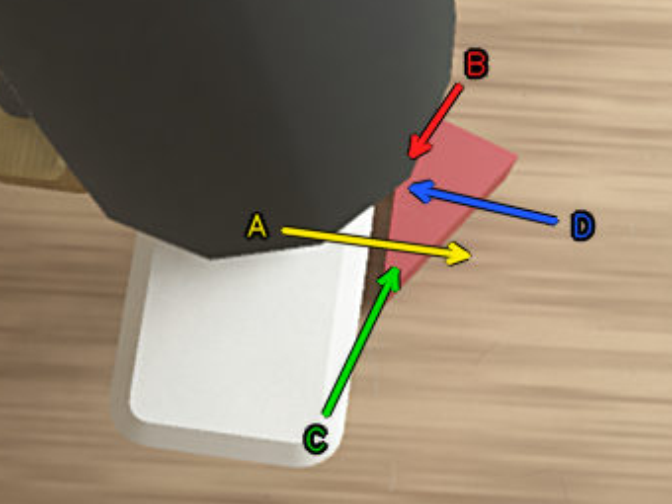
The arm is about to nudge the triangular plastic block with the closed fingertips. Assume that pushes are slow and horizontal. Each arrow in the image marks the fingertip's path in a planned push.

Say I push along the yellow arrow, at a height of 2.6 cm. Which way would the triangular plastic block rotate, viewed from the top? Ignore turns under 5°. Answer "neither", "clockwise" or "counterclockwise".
counterclockwise
